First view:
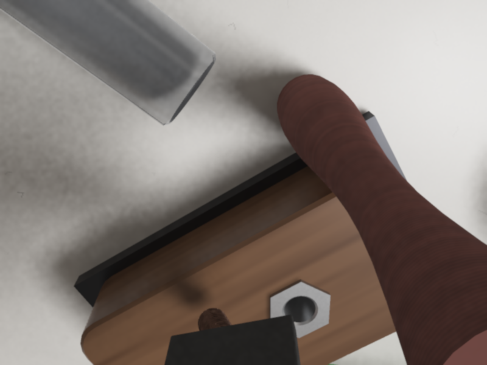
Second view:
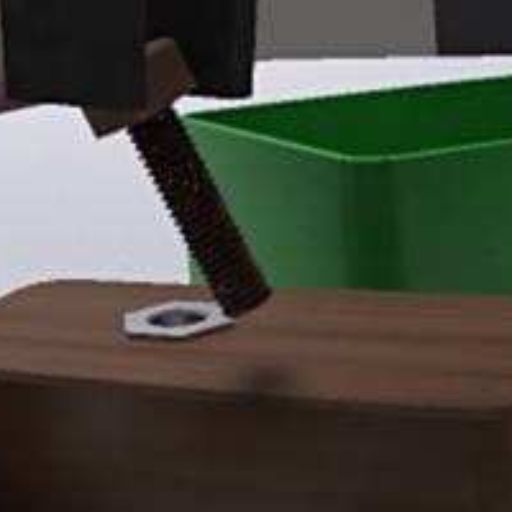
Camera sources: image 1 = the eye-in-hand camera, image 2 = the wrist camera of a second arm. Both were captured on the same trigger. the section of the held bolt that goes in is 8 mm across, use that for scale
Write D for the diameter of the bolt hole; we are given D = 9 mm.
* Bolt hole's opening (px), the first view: [300, 310]
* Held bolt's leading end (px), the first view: [212, 322]
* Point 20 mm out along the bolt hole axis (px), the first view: [312, 362]
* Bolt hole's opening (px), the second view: [177, 317]
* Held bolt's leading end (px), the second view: [249, 304]
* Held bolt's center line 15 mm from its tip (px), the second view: [198, 210]
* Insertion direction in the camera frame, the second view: [0.08, 0.97, 0.21]
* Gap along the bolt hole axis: 7.6 mm
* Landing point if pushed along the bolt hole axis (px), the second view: [253, 356]
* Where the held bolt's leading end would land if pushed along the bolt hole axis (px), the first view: [212, 304]

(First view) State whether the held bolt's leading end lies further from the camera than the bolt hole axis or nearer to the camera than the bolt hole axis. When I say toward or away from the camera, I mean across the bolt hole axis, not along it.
Nearer

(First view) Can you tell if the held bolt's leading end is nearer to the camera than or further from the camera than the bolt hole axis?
Nearer

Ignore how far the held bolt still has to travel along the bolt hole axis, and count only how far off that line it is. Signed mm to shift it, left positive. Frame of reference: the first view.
-24.1 mm

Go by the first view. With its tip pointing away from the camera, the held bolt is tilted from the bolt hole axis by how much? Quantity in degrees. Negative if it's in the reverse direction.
19

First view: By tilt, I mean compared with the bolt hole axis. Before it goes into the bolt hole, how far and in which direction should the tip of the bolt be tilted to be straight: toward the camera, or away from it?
19° toward the camera

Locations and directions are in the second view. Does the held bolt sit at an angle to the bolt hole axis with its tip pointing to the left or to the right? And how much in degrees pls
Right, 23 deg

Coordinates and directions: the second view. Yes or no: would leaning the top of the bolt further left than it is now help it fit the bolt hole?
no
